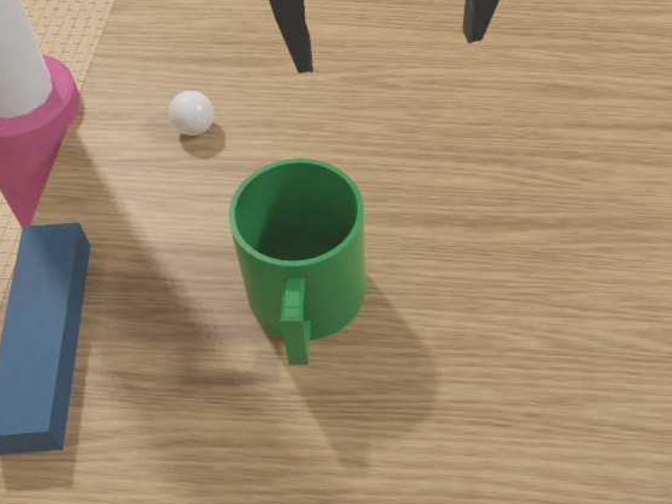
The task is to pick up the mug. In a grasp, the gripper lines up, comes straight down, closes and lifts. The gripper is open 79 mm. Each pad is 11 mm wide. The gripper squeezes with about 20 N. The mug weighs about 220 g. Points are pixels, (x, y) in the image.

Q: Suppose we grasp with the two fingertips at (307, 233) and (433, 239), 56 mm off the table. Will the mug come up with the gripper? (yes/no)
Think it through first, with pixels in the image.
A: Way in: clear.
The fingers overlap it by 31 mm from their tips.
Width at the pads: 3 mm
Once gripped, the pads press on it about 10° from head-on.
Weight: about 220 g
Center of mass: (302, 265), 39 mm horizontally from the middle of where it's gripped
The pads can hold that.
Answer: yes
